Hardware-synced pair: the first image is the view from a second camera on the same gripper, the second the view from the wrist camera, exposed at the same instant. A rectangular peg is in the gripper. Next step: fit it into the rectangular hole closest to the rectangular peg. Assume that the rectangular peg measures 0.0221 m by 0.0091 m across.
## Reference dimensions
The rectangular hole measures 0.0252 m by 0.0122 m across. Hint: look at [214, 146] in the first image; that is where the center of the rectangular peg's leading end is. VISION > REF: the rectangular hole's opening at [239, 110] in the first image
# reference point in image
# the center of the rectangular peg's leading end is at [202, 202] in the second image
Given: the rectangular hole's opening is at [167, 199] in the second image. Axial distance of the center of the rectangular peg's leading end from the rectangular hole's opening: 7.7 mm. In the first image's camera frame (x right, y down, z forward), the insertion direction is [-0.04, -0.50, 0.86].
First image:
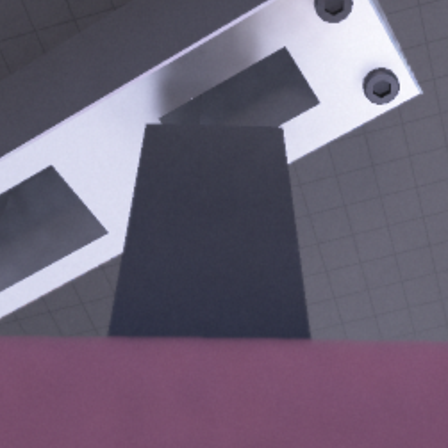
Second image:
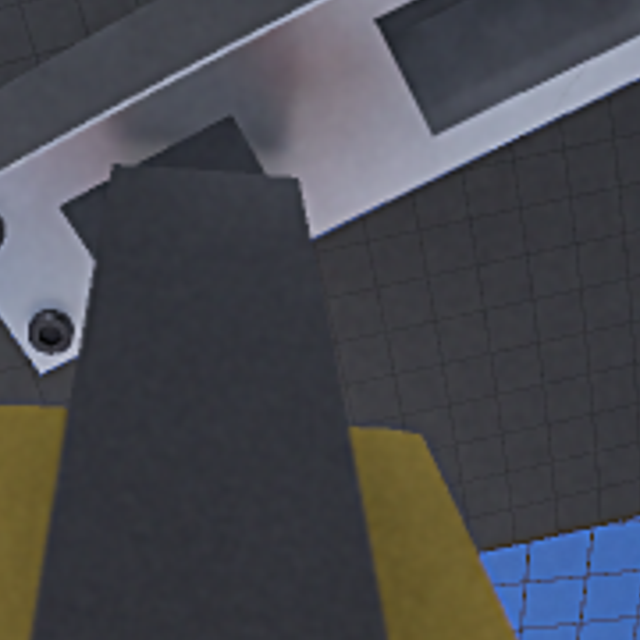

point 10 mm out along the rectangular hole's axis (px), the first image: [240, 137]
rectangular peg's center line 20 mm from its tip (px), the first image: [212, 210]
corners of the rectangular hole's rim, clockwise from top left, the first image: [158, 118], [285, 45], [321, 103], [197, 171]
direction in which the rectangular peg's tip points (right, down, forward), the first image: [-0.04, -0.50, 0.86]
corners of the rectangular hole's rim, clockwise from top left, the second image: [58, 206], [231, 114], [277, 194], [107, 281]
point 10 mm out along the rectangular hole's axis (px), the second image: [165, 231]
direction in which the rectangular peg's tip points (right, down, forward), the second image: [0.01, -0.49, 0.87]
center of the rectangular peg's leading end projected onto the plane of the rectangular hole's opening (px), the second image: [202, 179]
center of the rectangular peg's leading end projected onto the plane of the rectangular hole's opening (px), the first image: [214, 126]
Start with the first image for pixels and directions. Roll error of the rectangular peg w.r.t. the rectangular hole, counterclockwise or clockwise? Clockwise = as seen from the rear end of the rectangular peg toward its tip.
clockwise
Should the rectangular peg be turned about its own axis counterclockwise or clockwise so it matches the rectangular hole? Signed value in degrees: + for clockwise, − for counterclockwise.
-33.6
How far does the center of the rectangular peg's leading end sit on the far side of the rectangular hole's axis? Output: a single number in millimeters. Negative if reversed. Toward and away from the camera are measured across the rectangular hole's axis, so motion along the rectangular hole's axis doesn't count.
3
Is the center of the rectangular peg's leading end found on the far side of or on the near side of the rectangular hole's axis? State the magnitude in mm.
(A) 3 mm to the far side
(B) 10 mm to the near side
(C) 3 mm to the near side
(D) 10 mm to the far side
A
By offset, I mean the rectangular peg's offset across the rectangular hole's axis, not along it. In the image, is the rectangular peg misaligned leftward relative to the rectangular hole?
Yes
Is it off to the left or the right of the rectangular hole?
left
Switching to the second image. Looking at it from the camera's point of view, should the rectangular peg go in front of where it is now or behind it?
behind
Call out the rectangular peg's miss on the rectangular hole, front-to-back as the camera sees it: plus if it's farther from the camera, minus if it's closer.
-3 mm
